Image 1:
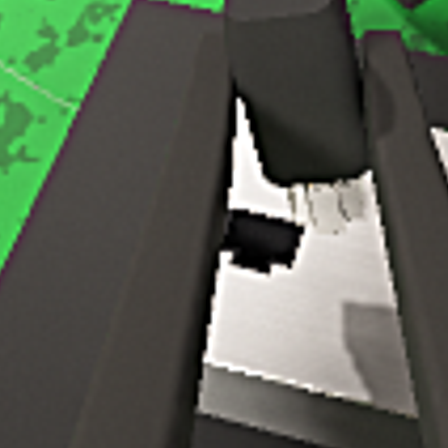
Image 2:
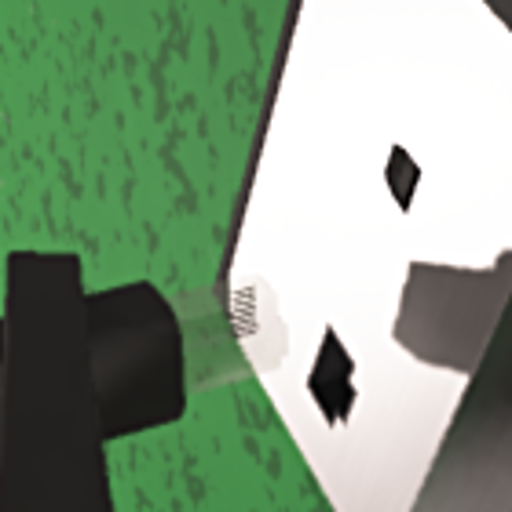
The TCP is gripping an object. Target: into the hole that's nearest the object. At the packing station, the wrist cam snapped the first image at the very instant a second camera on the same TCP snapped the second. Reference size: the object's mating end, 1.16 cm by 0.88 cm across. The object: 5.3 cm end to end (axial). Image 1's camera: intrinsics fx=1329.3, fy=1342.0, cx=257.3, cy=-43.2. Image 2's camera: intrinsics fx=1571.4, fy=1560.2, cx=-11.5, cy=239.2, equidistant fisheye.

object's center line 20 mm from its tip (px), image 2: [129, 359]
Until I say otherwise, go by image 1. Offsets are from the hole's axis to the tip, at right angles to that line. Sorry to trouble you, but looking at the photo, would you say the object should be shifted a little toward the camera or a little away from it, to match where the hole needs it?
away
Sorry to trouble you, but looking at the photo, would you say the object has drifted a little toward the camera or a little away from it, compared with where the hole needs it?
toward
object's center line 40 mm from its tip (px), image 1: [292, 47]
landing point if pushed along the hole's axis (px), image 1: [332, 243]
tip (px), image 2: [270, 319]
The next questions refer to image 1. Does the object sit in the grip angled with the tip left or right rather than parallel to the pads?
right
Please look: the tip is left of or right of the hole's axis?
right
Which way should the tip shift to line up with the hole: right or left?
left
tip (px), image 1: [330, 206]
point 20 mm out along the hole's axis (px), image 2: [201, 402]
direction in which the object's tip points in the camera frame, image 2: [0.95, -0.24, 0.21]
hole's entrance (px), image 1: [260, 236]
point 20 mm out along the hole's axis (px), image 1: [252, 170]
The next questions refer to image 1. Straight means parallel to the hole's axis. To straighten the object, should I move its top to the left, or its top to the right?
Top to the right
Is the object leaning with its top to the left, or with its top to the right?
Top to the left
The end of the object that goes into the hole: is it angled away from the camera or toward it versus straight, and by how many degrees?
Toward the camera, 2°
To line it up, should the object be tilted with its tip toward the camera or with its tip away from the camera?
Tilt it 2° with its tip away from the camera.
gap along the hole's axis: 12 mm
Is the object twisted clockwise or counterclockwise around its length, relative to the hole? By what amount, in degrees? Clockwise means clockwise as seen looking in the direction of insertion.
counterclockwise, 17°
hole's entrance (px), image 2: [330, 375]
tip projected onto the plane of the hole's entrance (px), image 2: [346, 305]
